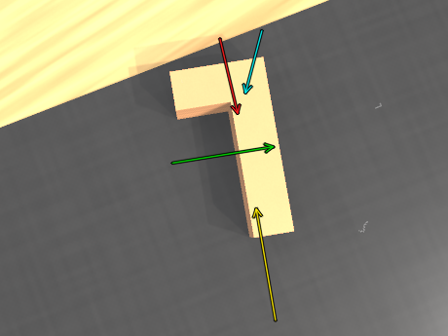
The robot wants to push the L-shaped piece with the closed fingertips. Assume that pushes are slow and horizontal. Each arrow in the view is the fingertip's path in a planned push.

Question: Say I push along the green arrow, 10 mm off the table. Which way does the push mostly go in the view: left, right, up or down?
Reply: right

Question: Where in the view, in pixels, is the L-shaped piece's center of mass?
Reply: (242, 135)

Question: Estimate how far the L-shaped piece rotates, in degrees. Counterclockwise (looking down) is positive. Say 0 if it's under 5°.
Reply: 31
